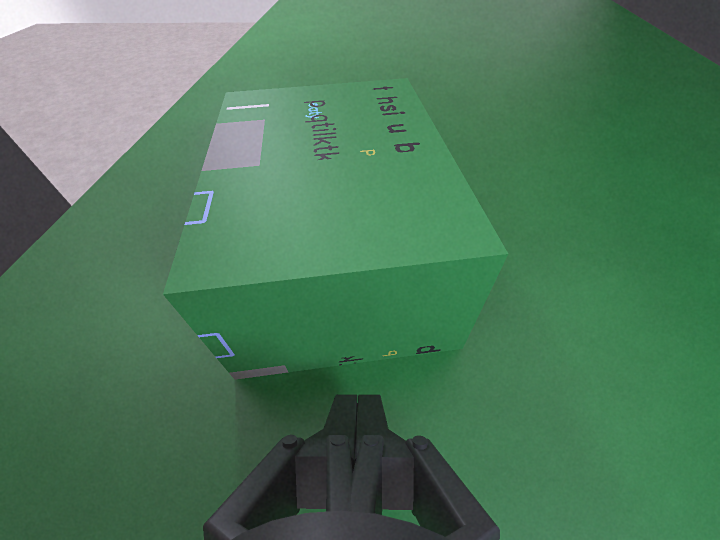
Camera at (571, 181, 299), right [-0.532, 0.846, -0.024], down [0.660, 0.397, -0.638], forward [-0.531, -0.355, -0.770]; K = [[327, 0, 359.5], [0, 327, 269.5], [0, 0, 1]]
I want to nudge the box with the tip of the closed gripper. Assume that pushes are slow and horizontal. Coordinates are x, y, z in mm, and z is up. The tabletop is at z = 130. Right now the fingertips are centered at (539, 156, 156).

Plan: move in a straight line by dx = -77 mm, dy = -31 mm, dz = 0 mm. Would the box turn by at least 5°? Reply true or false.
true
